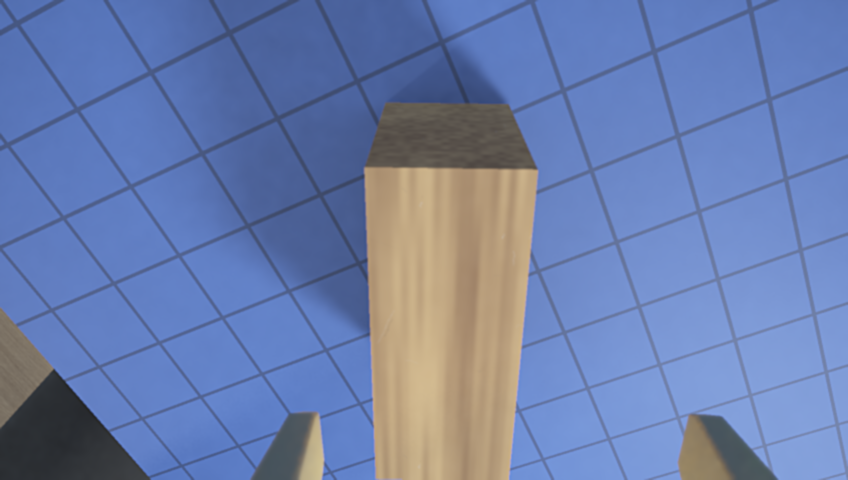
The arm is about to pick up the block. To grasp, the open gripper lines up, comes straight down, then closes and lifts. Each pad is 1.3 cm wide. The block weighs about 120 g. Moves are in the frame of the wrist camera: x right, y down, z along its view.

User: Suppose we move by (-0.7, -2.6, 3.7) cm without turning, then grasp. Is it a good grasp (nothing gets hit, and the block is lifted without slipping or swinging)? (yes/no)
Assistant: no

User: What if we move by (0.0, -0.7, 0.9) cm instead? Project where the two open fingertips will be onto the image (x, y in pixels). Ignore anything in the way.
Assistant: (332, 381) and (661, 383)

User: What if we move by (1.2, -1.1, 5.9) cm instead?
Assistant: (408, 318) and (631, 319)

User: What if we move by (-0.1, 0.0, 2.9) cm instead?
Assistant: (338, 391) and (614, 392)
